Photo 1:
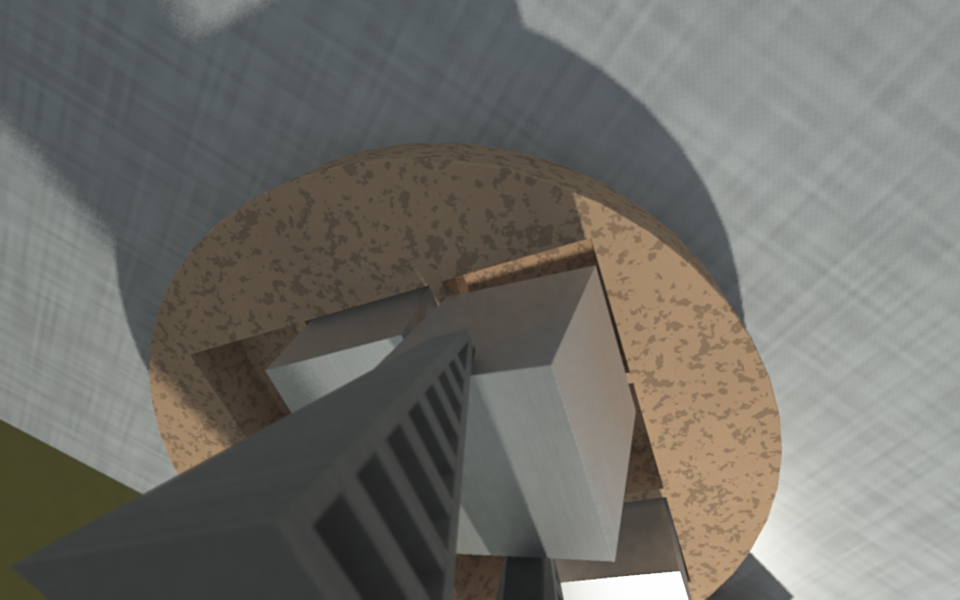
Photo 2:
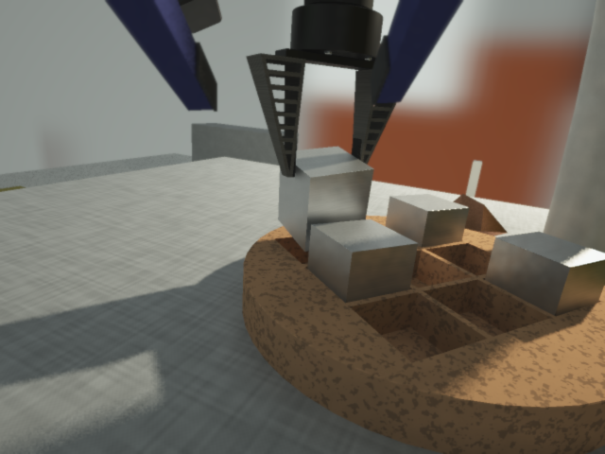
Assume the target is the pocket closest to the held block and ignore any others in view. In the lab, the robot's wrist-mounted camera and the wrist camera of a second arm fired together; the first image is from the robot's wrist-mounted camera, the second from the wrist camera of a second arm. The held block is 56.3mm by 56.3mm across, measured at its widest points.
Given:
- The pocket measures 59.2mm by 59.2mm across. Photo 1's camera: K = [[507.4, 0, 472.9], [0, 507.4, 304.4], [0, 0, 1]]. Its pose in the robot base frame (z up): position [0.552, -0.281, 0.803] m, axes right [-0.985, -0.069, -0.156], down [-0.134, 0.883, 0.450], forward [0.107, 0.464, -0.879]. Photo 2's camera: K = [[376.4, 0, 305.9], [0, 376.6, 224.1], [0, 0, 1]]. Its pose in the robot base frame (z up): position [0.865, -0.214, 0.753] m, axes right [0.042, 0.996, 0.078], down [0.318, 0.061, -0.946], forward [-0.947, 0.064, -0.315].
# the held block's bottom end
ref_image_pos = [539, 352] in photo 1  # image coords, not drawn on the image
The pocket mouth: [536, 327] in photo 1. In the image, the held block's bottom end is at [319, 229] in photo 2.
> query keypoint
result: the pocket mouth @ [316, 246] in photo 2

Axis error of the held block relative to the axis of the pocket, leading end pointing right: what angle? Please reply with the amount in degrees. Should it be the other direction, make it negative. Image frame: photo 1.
12
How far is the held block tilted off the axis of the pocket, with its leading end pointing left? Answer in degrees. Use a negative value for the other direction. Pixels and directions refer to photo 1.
-12
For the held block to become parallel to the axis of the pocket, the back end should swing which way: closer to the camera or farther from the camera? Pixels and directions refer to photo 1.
Farther
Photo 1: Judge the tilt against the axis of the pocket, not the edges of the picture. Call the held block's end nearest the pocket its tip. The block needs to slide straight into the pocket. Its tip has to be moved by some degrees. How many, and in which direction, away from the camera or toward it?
2 degrees, toward the camera.
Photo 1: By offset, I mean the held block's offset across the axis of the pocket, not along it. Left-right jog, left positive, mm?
2 mm
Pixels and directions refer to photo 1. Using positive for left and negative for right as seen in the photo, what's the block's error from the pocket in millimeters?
-2 mm
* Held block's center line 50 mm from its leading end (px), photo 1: [496, 436]
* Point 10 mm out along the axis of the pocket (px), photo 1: [535, 340]
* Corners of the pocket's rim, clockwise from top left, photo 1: [440, 281], [591, 237], [630, 372], [491, 401]
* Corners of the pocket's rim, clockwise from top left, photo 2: [274, 238], [328, 233], [362, 255], [302, 264]
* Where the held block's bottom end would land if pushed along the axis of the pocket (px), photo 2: [317, 246]
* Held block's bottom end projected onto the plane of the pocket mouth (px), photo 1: [541, 330]
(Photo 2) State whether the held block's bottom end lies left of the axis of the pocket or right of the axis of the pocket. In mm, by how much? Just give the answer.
Right, 1 mm
